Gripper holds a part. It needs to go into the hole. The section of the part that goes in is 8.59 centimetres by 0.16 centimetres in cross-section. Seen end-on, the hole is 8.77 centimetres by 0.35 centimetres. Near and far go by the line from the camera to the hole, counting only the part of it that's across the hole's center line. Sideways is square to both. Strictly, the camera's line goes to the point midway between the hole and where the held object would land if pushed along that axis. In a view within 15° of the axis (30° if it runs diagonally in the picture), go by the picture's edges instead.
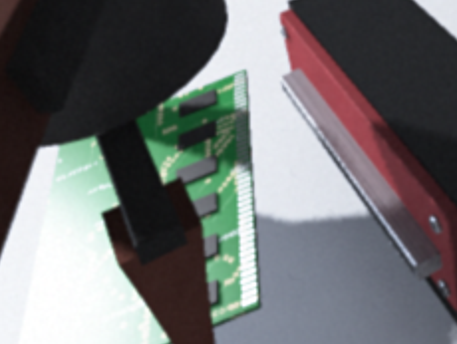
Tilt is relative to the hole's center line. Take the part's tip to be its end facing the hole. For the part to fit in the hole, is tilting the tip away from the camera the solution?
Yes
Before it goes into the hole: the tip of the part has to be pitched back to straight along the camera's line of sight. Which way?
Away from the lens
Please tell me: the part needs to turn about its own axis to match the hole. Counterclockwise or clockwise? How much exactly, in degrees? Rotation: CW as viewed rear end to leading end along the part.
2.1° counterclockwise
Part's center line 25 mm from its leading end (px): (167, 205)
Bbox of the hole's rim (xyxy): [281, 81, 414, 274]
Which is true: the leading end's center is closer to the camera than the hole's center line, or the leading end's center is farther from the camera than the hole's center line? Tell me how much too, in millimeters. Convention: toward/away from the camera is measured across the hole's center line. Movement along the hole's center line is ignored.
Hard to tell from this view: somewhere between 0.0 mm and 11.0 mm farther. I'd look again from closer, or from another side.
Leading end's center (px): (252, 170)
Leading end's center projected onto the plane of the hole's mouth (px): (322, 137)
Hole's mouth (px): (339, 165)
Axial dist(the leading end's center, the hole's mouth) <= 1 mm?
No
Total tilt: 22.9°
